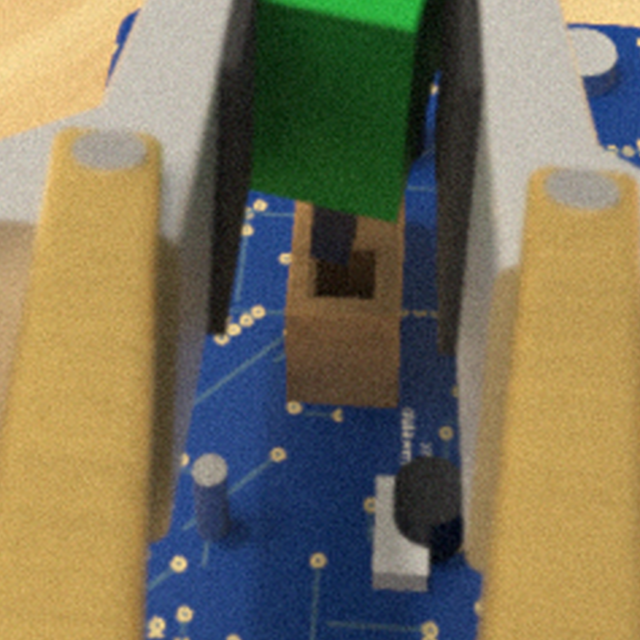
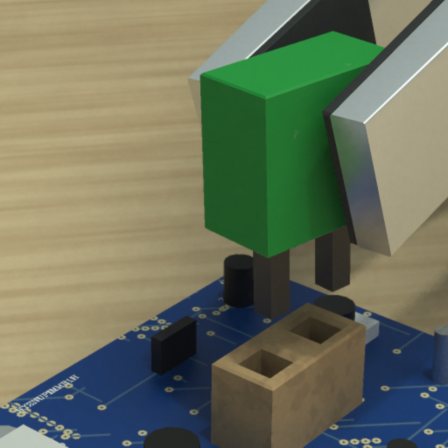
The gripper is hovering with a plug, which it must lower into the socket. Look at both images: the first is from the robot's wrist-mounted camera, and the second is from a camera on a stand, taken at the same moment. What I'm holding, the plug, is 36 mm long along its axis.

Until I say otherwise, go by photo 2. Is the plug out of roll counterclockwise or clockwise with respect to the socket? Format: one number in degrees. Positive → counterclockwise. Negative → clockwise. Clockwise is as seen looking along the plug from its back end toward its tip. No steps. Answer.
-10
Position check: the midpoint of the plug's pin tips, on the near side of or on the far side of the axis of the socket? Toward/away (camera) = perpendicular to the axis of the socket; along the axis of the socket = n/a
far side
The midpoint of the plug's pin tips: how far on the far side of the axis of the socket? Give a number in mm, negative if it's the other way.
2
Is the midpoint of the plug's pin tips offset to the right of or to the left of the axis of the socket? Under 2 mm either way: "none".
none
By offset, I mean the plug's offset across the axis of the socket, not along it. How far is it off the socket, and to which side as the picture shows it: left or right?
2 mm to the right
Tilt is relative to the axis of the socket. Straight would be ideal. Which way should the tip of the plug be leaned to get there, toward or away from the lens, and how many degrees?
Away from the lens, 2°
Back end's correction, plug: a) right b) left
a
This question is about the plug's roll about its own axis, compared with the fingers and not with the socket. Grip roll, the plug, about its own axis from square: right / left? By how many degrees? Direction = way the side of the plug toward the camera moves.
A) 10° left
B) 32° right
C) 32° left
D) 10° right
A
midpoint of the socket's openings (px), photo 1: [349, 218]
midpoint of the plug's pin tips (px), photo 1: [348, 196]
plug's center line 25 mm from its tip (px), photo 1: [362, 5]
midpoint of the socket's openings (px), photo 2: [290, 342]
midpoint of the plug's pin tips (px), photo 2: [302, 297]
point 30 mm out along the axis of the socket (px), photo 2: [296, 153]
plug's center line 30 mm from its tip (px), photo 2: [301, 102]
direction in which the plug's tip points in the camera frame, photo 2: [0.03, 0.93, 0.38]
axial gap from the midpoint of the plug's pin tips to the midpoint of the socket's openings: 6 mm
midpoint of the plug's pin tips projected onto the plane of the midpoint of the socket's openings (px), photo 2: [301, 335]
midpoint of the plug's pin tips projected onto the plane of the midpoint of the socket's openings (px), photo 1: [347, 239]
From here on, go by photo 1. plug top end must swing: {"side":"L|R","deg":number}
{"side":"L","deg":3}
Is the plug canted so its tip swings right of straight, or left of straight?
Left
